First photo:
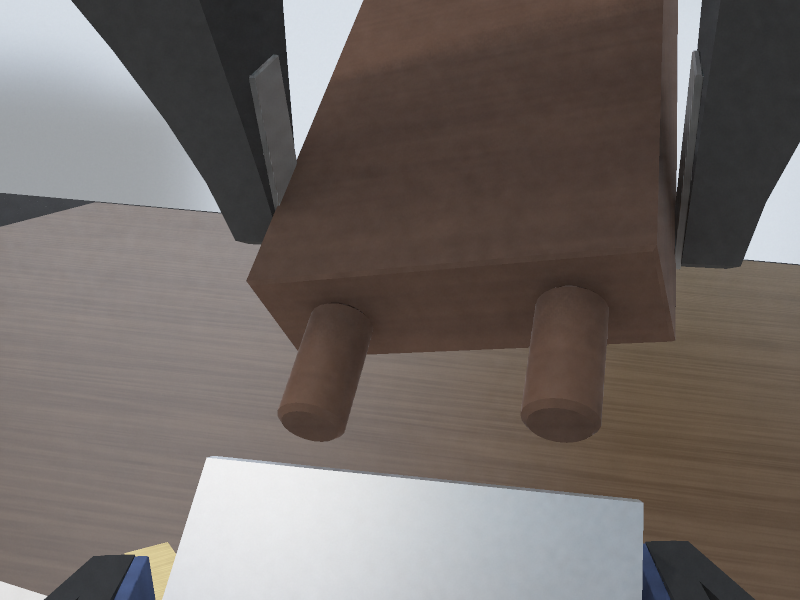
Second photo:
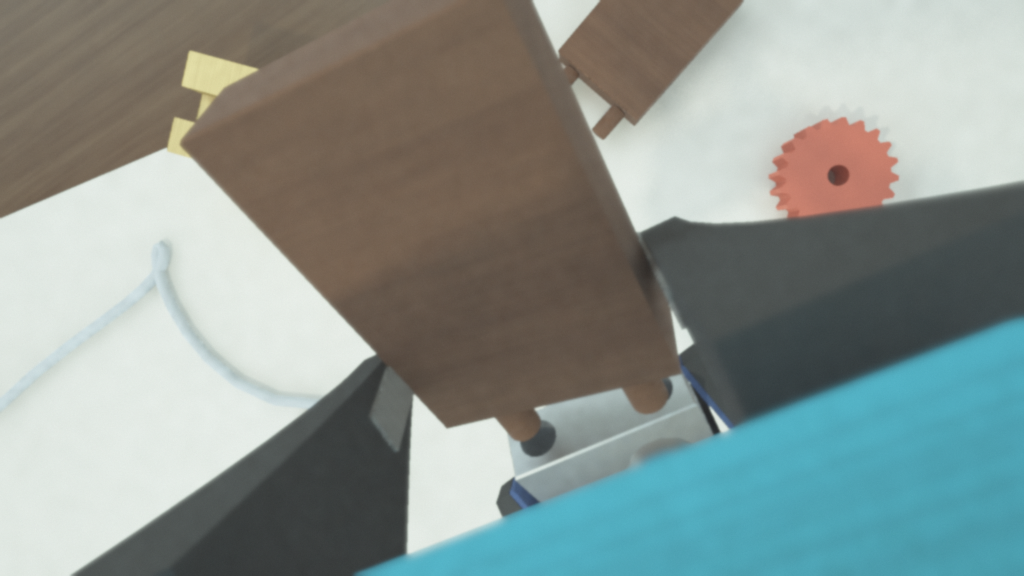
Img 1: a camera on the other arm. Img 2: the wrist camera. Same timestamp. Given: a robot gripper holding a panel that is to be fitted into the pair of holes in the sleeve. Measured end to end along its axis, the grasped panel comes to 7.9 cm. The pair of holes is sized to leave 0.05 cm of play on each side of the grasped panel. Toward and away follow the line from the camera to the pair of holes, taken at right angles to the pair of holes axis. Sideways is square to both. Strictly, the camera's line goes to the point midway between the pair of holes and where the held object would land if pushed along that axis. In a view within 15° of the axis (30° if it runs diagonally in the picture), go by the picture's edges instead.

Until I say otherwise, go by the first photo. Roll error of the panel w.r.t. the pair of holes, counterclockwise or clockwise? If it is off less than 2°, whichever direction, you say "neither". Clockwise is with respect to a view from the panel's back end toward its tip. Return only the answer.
clockwise
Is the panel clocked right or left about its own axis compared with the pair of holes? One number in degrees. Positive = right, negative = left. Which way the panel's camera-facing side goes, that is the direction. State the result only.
-12
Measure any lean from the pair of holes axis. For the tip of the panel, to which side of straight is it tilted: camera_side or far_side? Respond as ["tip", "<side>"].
["tip", "camera_side"]
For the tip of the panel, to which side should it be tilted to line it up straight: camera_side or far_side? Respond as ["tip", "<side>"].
["tip", "far_side"]
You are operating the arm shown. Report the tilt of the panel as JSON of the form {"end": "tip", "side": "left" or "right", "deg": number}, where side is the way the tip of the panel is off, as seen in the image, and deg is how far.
{"end": "tip", "side": "left", "deg": 2}
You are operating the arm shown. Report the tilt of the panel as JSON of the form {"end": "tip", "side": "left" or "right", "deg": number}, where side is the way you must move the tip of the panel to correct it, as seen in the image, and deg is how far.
{"end": "tip", "side": "right", "deg": 2}
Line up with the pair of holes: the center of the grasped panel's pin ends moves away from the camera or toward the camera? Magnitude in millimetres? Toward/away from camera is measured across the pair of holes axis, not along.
away, 3 mm
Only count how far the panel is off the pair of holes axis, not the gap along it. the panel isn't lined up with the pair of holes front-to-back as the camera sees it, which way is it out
forward, toward the camera
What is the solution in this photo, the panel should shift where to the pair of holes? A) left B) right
B
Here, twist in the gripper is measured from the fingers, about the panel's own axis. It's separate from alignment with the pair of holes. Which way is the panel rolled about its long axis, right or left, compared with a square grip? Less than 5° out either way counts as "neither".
left
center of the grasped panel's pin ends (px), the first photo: [426, 426]
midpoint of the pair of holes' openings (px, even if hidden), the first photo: [423, 501]
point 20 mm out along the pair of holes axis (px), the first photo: [452, 320]
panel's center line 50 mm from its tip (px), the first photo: [497, 95]
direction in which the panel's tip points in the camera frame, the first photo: [-0.21, 0.77, -0.60]
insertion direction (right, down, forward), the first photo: [-0.17, 0.83, -0.52]
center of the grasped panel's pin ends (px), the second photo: [586, 414]
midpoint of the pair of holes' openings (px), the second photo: [594, 414]
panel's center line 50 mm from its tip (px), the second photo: [458, 225]
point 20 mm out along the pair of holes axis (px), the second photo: [554, 364]
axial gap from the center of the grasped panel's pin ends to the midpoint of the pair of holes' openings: 6 mm
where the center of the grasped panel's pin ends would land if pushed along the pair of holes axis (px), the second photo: [597, 428]
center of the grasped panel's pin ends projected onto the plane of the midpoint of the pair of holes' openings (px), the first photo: [416, 488]
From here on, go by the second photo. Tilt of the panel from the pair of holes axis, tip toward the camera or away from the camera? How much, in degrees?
toward, 5°
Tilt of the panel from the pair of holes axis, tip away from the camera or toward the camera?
toward
